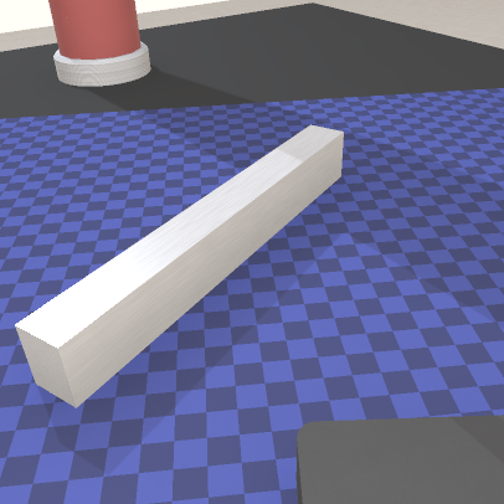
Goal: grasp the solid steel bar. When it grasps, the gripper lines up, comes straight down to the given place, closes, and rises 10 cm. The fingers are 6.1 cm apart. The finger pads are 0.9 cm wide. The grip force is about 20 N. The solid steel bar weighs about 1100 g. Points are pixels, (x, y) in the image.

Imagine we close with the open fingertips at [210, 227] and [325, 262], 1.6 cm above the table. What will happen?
A finger hits the solid steel bar on the way in.
